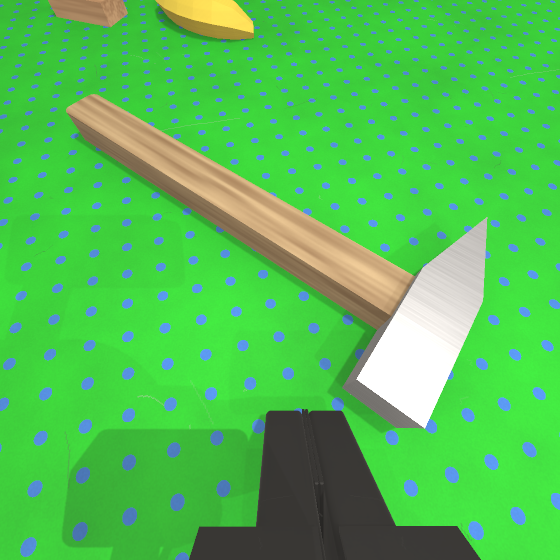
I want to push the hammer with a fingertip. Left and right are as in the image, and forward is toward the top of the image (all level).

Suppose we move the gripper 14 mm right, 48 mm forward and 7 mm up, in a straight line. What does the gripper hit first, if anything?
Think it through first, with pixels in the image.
Path of the gripper's tip: (304, 433) to (334, 309)
Height above the table: 7 mm to 14 mm
After 12 mm, a finger hits the hammer at (349, 383).
Answer: The hammer

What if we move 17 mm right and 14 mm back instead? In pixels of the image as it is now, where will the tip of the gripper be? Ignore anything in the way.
(352, 478)
